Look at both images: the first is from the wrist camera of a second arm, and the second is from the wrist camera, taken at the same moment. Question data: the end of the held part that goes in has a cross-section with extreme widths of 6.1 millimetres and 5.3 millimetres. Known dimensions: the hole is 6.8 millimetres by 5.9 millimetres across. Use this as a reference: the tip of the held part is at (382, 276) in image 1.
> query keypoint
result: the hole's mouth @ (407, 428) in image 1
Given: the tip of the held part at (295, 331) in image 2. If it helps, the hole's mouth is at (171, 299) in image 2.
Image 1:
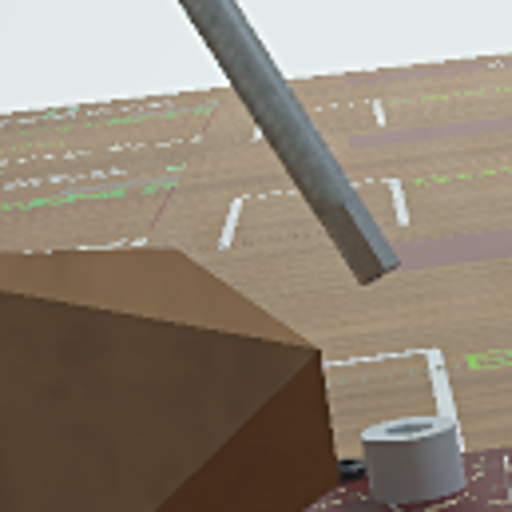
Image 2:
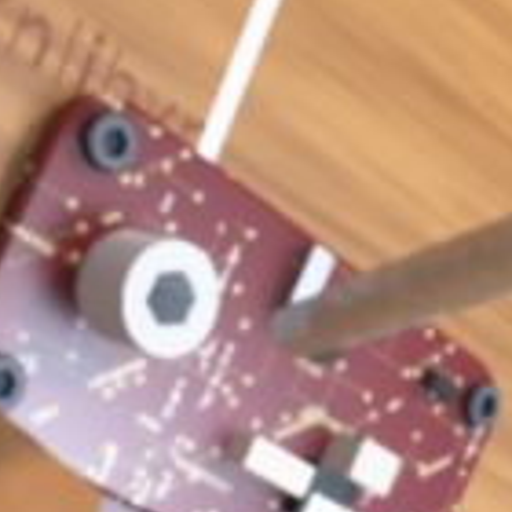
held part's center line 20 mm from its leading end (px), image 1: (292, 135)
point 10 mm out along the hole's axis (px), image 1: (394, 353)
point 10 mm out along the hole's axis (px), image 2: (231, 314)
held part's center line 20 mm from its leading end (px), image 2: (381, 300)
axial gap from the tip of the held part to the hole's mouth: 19.9 mm
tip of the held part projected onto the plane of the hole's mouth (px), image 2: (173, 300)
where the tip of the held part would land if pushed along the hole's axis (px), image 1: (409, 428)
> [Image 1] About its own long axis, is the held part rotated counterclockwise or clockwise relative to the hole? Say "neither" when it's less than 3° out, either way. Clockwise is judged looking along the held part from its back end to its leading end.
counterclockwise
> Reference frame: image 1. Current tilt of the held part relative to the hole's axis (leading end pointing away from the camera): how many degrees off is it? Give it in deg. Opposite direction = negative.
-10
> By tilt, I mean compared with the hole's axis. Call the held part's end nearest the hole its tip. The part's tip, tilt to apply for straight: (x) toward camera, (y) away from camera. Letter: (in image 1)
y
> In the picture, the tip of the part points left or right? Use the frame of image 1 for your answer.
right
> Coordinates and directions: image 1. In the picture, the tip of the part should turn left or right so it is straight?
left
